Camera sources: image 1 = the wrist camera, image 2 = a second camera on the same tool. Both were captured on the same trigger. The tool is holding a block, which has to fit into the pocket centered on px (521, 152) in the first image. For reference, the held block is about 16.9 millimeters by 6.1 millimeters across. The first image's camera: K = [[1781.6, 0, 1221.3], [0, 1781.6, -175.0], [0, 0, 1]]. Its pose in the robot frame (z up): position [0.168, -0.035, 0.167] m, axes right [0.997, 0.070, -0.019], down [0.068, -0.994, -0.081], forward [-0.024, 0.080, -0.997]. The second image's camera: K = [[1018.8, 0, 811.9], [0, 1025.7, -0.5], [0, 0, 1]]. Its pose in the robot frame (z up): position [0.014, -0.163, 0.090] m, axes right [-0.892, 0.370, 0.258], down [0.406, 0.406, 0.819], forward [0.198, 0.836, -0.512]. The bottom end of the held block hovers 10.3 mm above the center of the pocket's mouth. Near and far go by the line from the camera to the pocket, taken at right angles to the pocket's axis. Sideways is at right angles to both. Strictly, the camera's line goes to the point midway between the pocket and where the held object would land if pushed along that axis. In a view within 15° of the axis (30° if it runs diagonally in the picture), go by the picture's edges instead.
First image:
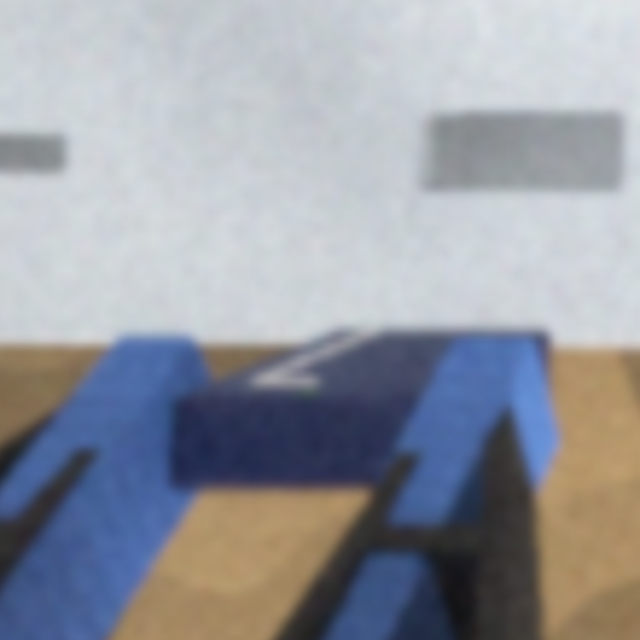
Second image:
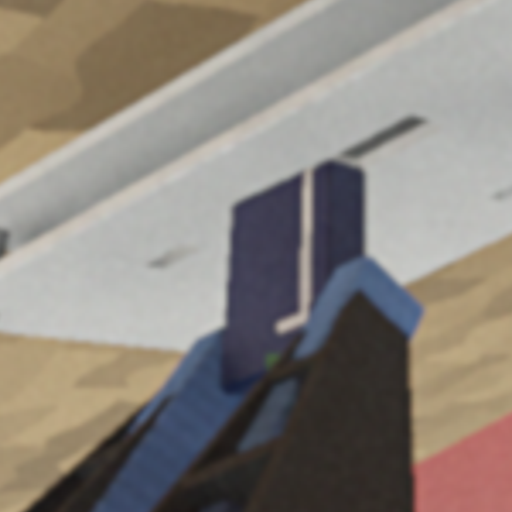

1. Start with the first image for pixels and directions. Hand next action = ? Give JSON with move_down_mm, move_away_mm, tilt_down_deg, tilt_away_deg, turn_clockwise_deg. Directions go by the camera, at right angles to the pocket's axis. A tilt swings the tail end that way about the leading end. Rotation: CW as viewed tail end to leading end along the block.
{"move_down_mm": -14.1, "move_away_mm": -6.5, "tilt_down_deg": -1, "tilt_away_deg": 3, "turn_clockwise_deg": -1}

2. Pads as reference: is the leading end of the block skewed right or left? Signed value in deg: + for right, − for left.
-3
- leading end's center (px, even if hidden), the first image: [445, 366]
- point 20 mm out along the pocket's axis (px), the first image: [409, 180]
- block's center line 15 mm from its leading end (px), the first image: [357, 412]
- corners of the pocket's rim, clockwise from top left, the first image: [419, 112], [625, 111], [623, 192], [416, 193]
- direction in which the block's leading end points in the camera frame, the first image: [-0.03, 0.09, 1.00]
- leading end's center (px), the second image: [298, 182]
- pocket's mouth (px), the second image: [383, 145]
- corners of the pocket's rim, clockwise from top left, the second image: [318, 163], [411, 113], [447, 127], [356, 175]
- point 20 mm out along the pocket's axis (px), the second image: [389, 279]
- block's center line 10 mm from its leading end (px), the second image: [296, 259]
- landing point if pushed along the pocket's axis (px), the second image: [298, 110]
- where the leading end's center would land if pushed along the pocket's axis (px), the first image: [500, 339]
